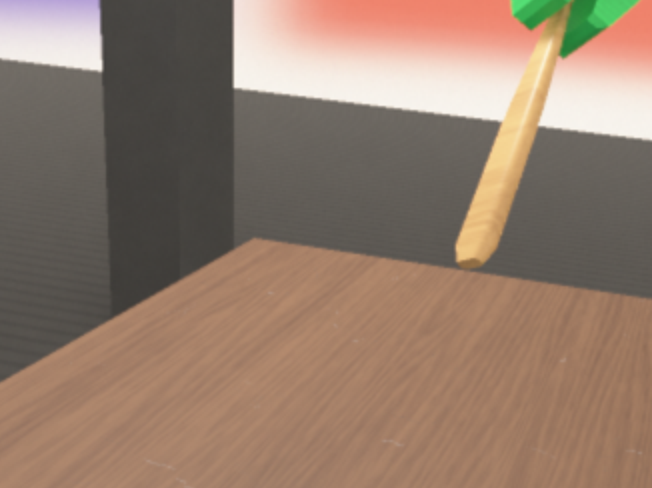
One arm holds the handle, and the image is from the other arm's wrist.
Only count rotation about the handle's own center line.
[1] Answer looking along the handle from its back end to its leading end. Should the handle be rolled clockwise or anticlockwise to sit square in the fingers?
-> clockwise
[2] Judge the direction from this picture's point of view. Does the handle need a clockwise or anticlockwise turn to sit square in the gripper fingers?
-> anticlockwise
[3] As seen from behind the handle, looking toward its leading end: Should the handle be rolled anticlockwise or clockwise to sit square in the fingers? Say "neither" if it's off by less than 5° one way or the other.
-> clockwise
